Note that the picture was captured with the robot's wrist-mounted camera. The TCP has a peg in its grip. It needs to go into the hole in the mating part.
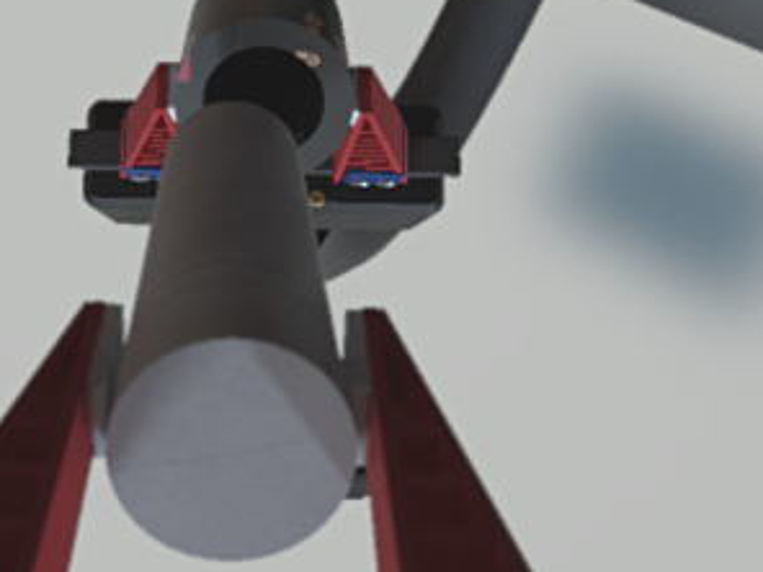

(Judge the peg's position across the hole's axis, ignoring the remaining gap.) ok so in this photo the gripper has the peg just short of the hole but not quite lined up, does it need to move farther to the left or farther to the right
farther to the right
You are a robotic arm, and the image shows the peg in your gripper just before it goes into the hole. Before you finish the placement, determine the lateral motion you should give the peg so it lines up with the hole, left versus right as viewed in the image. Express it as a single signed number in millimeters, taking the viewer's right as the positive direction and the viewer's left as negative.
+5.8 mm
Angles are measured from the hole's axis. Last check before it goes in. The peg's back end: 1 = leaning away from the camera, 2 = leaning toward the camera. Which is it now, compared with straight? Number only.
2
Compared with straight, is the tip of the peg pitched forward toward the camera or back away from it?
The tip is pitched back away from the camera.
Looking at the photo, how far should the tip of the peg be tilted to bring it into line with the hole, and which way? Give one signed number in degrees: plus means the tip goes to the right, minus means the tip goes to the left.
2°
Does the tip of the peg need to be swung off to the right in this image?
Yes.
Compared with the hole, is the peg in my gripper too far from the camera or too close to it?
It's too far from the camera.
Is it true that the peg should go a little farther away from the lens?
No
